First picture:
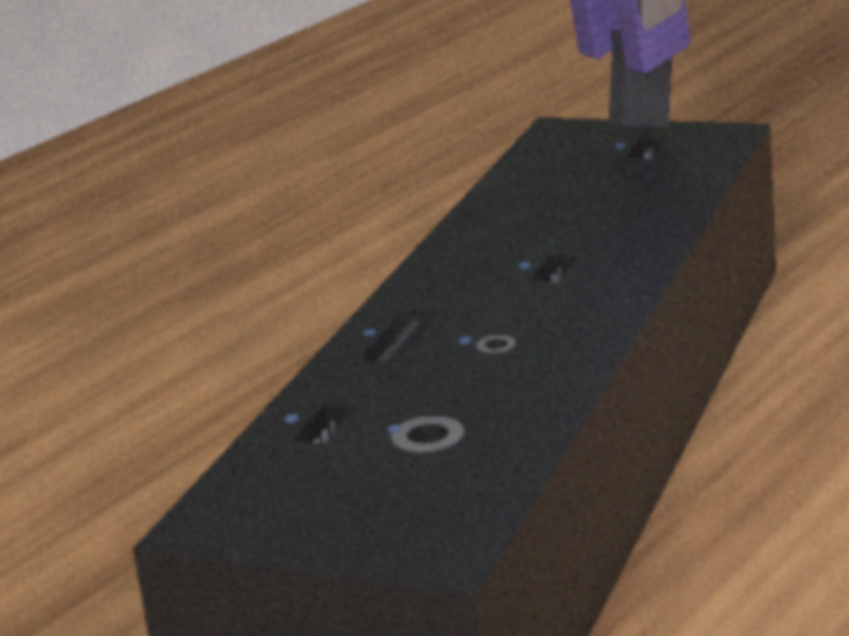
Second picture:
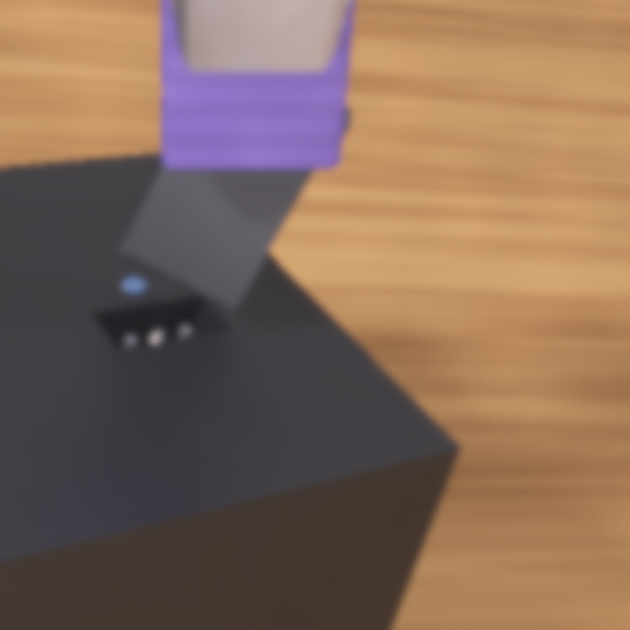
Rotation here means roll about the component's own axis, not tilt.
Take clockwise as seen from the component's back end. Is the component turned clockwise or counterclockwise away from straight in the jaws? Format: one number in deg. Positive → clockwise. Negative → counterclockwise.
16
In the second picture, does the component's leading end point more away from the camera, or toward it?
Away
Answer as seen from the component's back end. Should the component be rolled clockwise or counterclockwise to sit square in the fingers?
Counterclockwise
